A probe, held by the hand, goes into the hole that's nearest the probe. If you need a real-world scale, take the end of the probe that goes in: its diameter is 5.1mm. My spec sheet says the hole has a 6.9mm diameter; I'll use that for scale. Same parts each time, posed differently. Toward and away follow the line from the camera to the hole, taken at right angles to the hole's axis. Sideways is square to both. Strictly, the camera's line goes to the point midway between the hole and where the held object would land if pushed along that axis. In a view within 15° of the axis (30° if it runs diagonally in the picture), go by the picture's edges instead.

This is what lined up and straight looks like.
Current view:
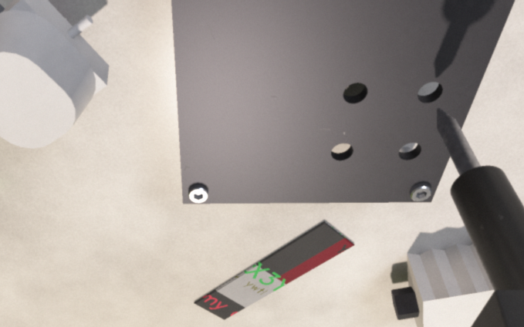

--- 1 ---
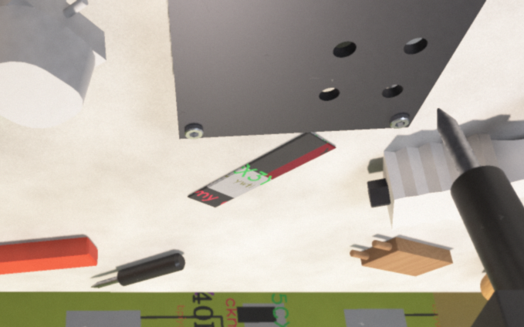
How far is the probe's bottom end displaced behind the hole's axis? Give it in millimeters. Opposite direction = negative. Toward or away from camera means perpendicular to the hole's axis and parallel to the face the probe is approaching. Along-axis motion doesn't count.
-2.4
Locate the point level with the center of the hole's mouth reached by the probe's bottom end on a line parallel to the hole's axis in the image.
[419, 39]

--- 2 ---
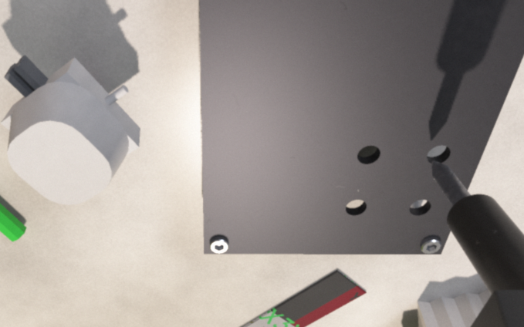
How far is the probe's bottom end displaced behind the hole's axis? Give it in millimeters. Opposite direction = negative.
-3.8
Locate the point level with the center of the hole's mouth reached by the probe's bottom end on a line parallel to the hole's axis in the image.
[427, 149]

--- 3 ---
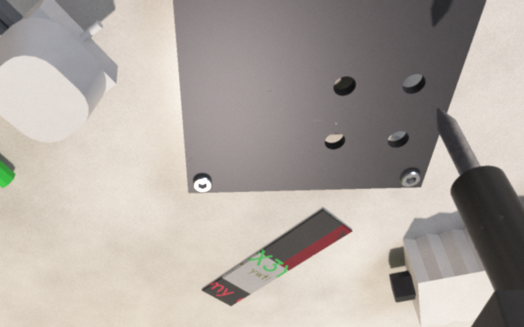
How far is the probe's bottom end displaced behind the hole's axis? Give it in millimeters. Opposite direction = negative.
-4.3
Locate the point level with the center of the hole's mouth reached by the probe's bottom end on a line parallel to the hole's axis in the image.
[417, 69]
